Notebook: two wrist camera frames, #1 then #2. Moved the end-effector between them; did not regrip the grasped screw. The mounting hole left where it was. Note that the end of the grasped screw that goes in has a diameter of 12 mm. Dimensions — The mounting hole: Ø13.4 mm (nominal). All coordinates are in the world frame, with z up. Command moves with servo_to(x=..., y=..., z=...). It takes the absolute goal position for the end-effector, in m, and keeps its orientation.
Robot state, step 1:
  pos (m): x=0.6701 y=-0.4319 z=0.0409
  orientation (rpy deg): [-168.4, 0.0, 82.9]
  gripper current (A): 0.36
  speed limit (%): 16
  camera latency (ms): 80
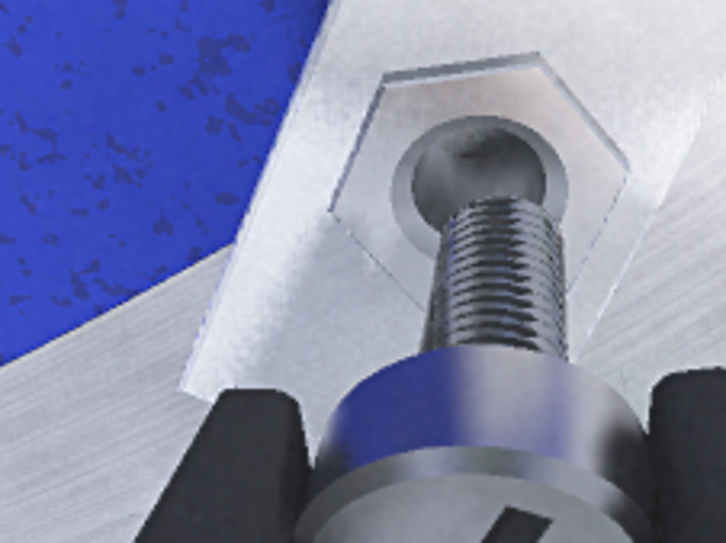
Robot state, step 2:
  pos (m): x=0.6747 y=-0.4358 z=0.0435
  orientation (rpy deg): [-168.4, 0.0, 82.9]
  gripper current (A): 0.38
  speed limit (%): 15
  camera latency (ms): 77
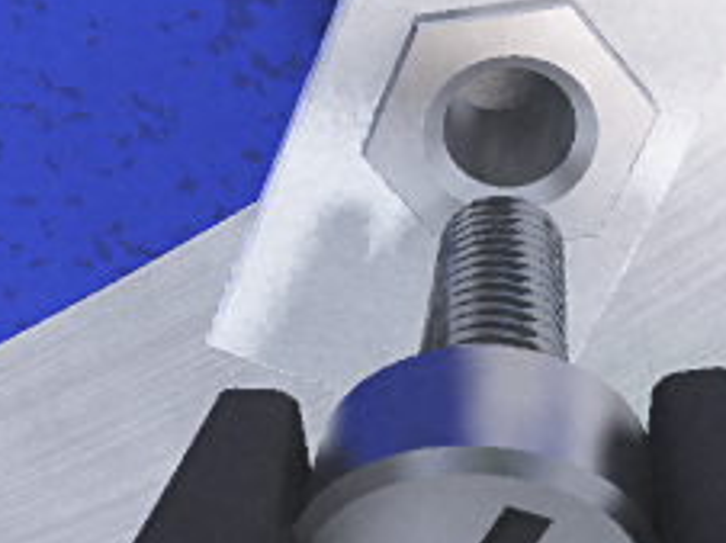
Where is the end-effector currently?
x=0.6747 y=-0.4358 z=0.0435
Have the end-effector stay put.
servo_to(x=0.6747, y=-0.4358, z=0.0435)
